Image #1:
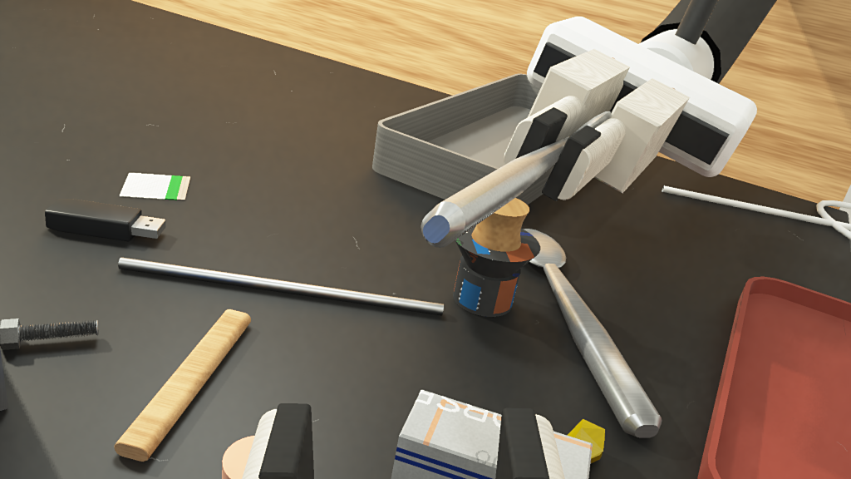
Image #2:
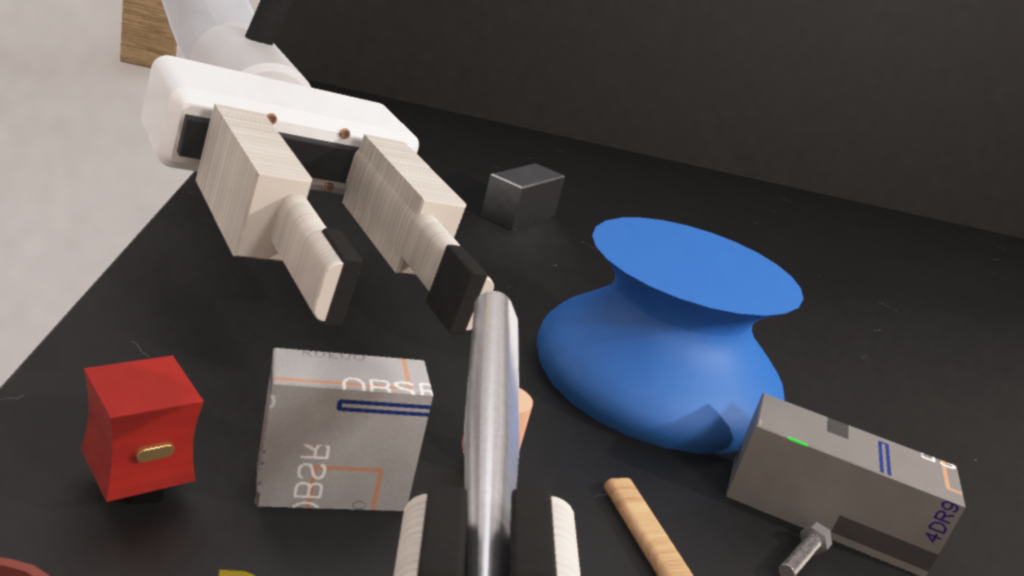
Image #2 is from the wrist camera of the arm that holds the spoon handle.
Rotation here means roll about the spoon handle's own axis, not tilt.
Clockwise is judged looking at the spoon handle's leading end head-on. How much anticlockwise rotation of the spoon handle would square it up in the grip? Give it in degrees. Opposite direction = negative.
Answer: +20
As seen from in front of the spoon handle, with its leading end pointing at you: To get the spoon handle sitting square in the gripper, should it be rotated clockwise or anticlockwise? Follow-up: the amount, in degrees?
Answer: Anticlockwise, 20°
